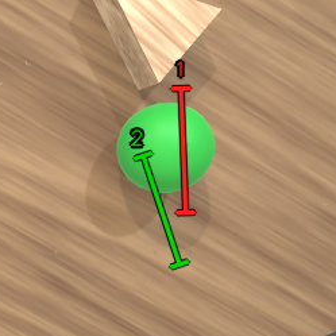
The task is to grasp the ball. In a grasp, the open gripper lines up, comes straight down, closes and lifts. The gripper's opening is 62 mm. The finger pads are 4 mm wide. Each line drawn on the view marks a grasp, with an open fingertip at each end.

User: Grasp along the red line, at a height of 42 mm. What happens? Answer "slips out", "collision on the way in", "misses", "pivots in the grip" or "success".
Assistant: slips out
